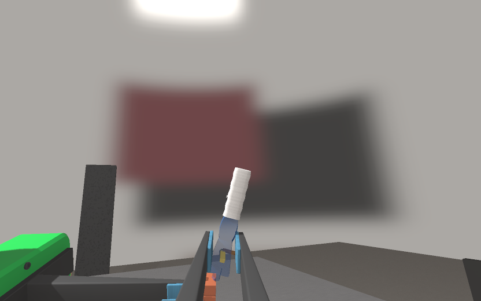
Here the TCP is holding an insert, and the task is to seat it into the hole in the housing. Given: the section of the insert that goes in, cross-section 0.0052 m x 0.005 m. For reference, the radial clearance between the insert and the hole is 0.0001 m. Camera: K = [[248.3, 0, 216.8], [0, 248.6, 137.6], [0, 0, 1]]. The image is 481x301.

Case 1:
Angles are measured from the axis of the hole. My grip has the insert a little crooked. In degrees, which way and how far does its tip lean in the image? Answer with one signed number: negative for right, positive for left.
13°

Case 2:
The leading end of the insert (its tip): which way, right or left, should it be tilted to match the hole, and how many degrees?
Right, 13°

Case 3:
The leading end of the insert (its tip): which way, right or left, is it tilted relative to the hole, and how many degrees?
Left, 13°

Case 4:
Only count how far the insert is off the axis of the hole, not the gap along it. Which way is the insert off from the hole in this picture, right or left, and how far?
Right, 7.0 mm

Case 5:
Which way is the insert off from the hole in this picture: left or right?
right

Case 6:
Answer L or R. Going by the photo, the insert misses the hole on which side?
R
